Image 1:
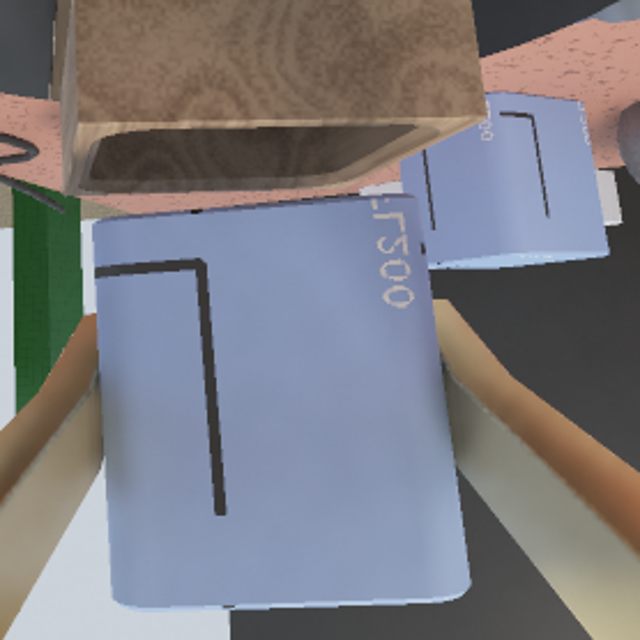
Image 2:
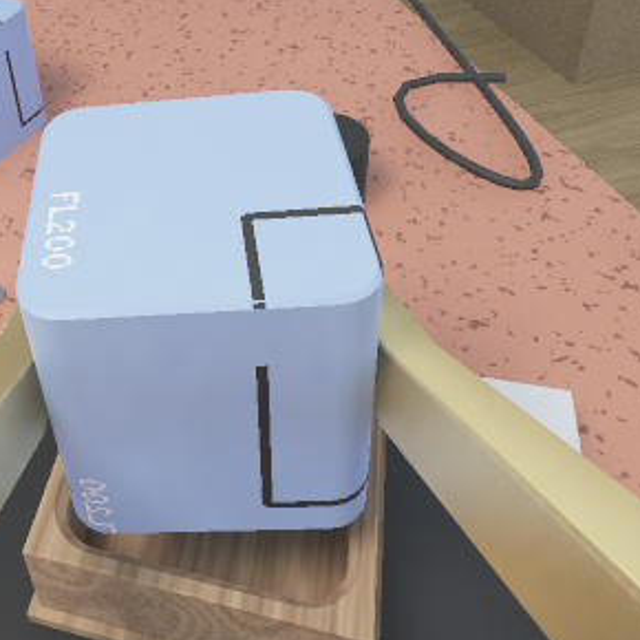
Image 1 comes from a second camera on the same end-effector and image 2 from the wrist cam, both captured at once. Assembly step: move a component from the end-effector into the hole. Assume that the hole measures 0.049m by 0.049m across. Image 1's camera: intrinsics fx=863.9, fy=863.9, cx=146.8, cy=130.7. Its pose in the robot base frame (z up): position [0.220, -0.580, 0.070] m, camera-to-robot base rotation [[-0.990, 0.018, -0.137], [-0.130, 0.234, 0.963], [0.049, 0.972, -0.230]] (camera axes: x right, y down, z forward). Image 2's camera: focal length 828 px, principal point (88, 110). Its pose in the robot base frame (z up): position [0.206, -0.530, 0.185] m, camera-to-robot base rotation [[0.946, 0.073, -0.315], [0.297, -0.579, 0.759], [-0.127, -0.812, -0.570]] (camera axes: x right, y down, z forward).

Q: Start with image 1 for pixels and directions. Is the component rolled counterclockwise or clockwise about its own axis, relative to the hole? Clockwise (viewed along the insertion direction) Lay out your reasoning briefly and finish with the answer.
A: Across its leading end, its midline runs from (114, 232) to (393, 210)
Matched to the hole, that would run from (113, 228) to (384, 214)
So it's rolled about 14° counterclockwise
So: counterclockwise

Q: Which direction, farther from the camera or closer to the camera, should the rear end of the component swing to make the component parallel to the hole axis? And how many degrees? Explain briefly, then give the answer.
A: If it were straight, the component would be seen about 83° from end-on
It's seen about 84° from end-on
Its rear end leans 84 - 83 = 1° farther from the camera, so its leading end points closer to the camera
So: closer, 1°

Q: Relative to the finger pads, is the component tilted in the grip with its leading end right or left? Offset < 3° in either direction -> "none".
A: none

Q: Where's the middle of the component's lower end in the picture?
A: (251, 221)

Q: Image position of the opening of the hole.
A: (240, 164)

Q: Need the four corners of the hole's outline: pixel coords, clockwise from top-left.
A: (108, 133), (444, 127), (331, 185), (86, 192)

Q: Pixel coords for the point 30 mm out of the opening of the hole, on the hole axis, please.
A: (254, 347)

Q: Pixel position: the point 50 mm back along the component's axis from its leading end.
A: (282, 544)

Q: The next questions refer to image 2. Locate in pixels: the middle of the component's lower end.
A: (209, 404)

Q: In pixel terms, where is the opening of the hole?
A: (217, 437)

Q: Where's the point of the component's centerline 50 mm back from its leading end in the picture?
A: (188, 195)

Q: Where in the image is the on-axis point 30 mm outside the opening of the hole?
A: (211, 332)

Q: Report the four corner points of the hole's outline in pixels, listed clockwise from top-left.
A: (127, 317), (360, 354), (345, 605), (54, 532)

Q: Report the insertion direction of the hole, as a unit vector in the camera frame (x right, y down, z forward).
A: [0.13, 0.81, 0.57]

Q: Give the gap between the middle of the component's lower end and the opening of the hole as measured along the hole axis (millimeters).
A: 9.7 mm

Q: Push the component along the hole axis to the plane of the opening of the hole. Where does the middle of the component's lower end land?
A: (211, 435)

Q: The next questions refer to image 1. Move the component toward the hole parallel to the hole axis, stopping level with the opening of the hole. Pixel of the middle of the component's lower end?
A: (247, 164)
